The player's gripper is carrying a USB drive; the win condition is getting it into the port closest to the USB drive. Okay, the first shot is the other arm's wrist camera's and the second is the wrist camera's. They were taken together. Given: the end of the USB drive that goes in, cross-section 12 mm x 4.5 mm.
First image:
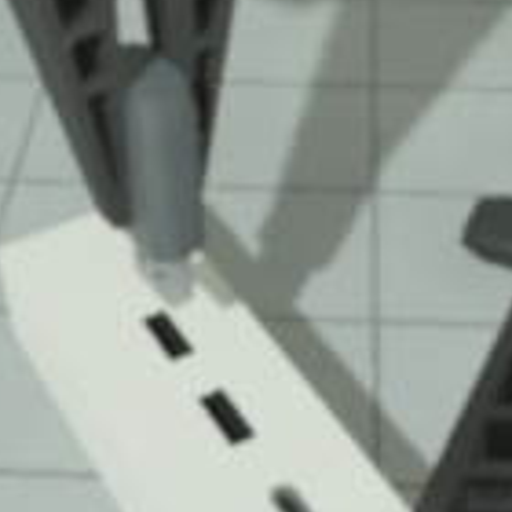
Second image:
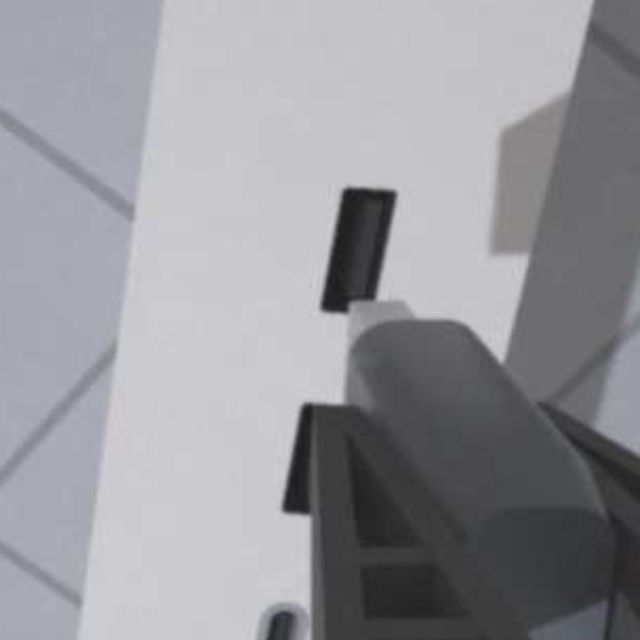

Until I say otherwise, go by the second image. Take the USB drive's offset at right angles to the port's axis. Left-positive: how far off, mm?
1.8 mm
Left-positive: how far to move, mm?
-1.8 mm
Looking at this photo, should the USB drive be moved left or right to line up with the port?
It should be moved right.
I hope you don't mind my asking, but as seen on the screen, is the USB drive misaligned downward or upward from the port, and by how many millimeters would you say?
Downward, 4.6 mm
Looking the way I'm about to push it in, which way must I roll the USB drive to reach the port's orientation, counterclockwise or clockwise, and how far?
Clockwise, 6.3°.
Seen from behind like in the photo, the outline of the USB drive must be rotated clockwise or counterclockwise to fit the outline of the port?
clockwise
